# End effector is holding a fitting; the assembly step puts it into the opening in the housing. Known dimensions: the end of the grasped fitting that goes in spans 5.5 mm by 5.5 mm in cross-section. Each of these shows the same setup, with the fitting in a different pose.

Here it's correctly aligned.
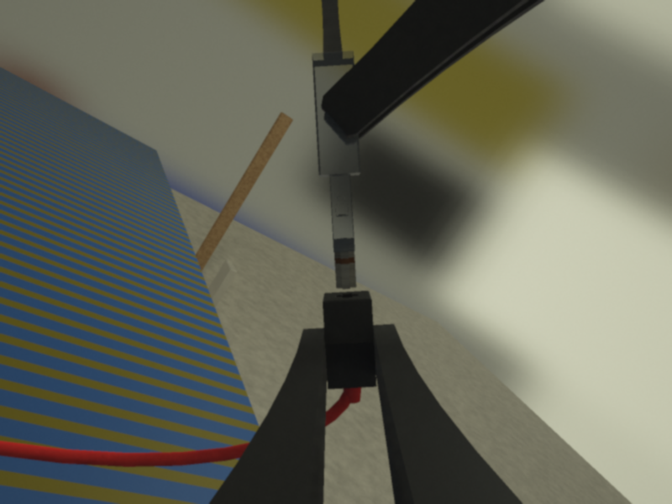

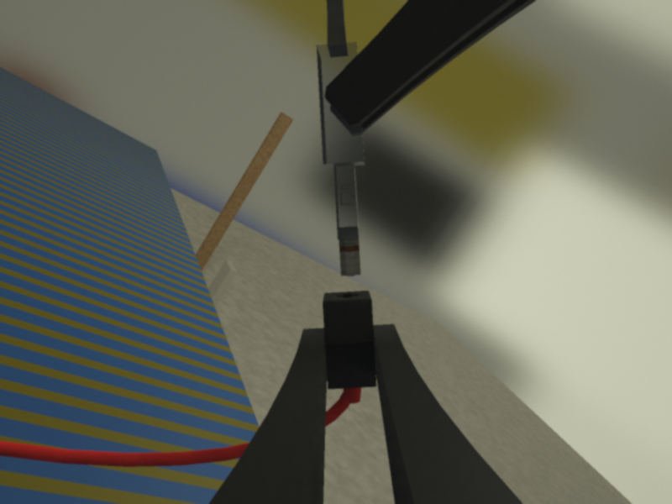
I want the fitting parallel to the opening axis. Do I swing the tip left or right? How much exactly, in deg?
0°

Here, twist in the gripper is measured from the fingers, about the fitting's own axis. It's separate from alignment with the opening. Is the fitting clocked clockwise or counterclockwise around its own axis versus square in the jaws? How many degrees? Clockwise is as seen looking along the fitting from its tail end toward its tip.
0°
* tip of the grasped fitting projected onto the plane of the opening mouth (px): [351, 293]
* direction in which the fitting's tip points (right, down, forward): [0.06, 0.99, 0.10]

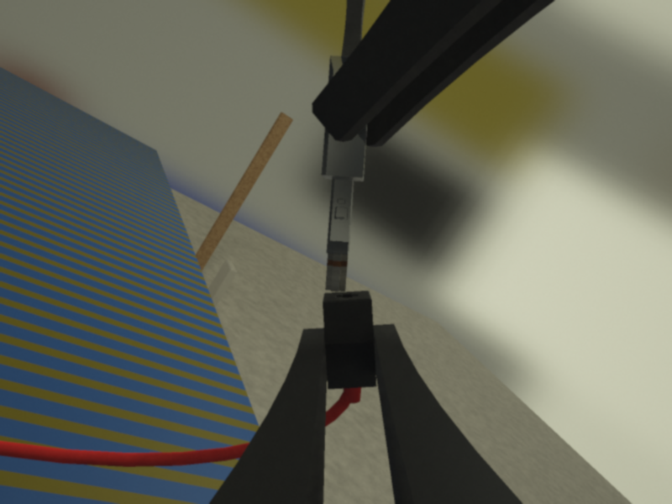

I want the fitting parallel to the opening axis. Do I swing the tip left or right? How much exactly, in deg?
right, 7°

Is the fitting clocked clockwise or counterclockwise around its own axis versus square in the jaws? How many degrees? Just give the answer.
counterclockwise, 22°
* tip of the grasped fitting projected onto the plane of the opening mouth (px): [335, 296]
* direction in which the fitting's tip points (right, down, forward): [-0.07, 1.00, 0.07]

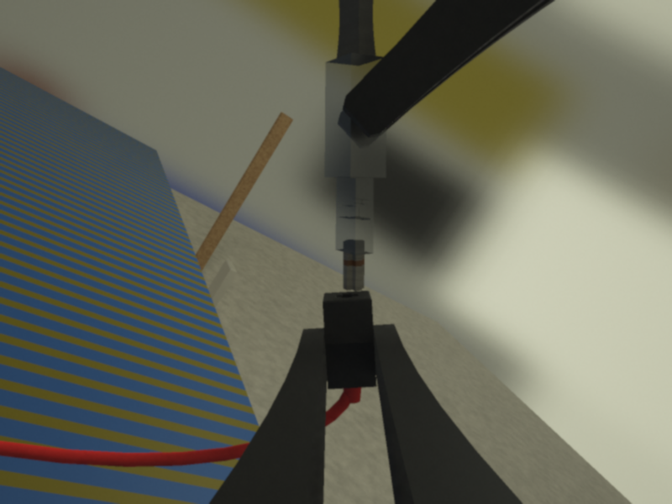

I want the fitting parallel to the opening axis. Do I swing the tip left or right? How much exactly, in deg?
right, 4°

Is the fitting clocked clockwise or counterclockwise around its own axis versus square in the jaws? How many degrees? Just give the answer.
counterclockwise, 26°
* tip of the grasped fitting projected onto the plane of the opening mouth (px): [353, 293]
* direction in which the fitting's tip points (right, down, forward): [0.00, 0.99, 0.16]
